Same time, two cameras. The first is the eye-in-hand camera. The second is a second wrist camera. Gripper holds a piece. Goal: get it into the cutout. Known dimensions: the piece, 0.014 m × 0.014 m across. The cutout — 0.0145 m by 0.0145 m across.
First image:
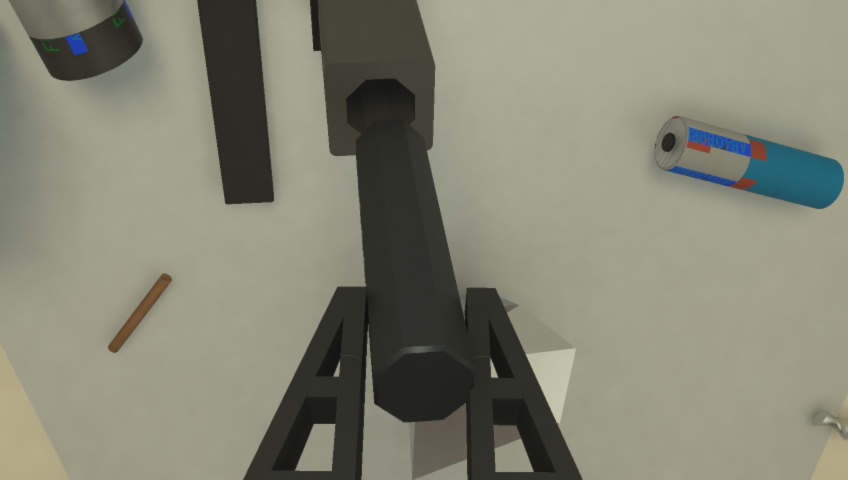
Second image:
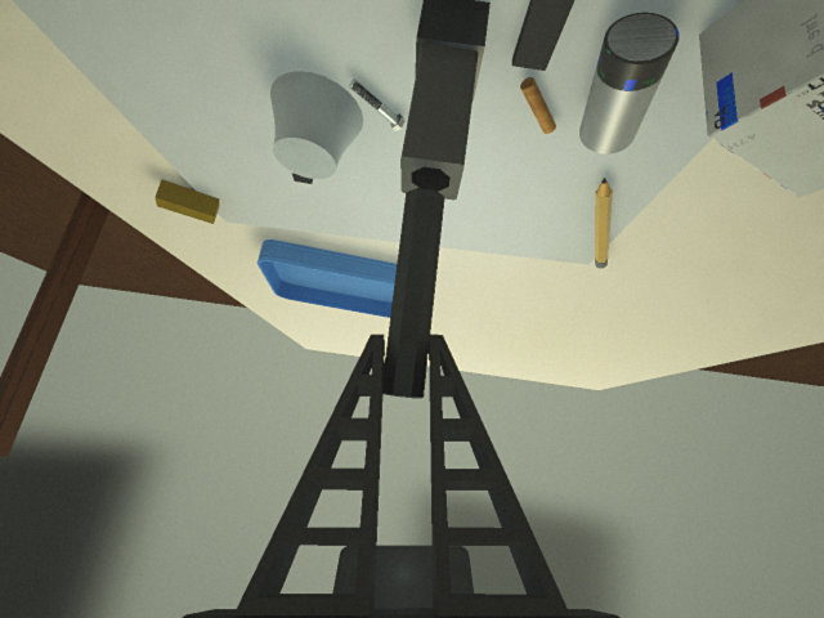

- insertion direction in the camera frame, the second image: [0.14, -0.95, 0.28]
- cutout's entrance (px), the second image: (430, 179)
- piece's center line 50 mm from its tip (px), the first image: (411, 296)
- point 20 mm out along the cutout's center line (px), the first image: (390, 163)
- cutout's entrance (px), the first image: (381, 109)
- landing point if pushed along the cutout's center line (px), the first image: (385, 124)

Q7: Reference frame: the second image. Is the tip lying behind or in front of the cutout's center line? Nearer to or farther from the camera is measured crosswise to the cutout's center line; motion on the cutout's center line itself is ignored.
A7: in front

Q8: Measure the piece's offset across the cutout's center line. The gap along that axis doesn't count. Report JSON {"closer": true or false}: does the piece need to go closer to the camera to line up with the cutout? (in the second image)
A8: {"closer": false}

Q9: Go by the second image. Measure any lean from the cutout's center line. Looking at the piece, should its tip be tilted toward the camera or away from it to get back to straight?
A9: away
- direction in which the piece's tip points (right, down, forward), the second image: [0.11, -0.98, 0.17]
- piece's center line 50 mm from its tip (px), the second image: (409, 333)
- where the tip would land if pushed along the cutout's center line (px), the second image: (428, 173)
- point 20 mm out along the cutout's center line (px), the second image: (423, 226)
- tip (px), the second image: (425, 196)

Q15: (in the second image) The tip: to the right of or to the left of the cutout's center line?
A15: left
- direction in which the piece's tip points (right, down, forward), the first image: [-0.11, -0.54, 0.83]
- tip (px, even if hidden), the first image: (389, 150)
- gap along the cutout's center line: 1.00 cm

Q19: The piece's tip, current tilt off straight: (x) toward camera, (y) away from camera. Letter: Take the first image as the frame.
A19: y

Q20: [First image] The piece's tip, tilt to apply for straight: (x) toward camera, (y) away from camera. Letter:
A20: x

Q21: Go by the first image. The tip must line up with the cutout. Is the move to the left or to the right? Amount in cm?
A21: left, 0.03 cm
